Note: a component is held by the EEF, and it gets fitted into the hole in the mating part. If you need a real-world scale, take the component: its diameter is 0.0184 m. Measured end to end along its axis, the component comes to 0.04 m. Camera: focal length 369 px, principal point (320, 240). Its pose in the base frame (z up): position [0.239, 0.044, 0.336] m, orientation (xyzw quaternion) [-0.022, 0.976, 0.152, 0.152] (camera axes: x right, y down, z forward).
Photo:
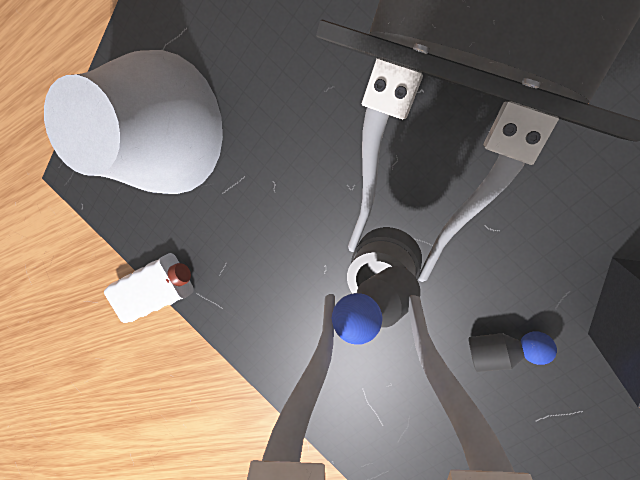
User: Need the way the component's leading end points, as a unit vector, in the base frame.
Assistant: [-0.32, 0.04, -0.95]

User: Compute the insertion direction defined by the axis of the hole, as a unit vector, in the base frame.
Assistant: [-0.04, -0.13, -0.99]

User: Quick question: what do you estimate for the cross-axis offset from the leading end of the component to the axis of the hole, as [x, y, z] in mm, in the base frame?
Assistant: [8.6, 0.5, -0.4]

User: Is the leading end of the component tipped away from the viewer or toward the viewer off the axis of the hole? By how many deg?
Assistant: away, 5.3°

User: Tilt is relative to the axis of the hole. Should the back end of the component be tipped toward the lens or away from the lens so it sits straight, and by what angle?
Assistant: Away from the lens, 5.3°

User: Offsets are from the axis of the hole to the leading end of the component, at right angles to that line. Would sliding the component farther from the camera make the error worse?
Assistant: No
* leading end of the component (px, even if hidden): (398, 288)
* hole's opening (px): (378, 282)
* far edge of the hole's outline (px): (372, 300)
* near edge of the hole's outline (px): (385, 262)
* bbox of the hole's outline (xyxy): [355, 261, 402, 302]
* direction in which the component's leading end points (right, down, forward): [0.59, -0.21, 0.78]
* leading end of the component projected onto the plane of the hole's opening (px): (399, 283)
